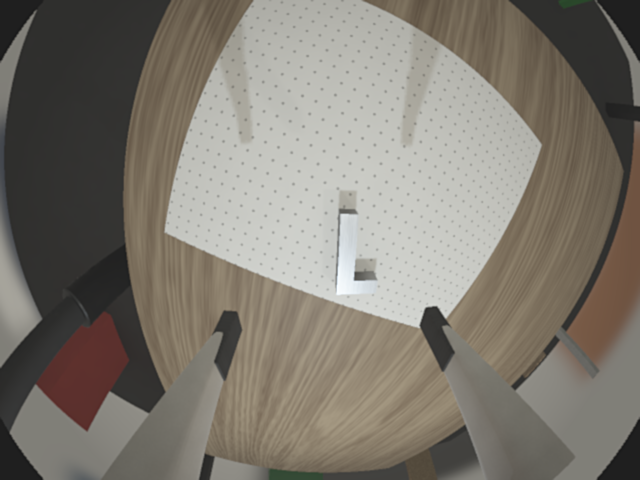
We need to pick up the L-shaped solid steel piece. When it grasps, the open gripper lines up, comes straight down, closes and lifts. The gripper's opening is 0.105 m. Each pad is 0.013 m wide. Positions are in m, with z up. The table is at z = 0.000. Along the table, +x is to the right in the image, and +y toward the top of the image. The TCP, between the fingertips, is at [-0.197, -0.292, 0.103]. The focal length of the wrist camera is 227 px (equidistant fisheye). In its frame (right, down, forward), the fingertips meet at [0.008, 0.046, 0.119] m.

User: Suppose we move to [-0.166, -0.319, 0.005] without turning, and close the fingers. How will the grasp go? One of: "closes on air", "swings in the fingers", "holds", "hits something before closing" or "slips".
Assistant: holds

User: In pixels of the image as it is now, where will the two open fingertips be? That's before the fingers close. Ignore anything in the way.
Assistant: [303, 274] and [406, 271]

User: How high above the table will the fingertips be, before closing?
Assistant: 0.005 m
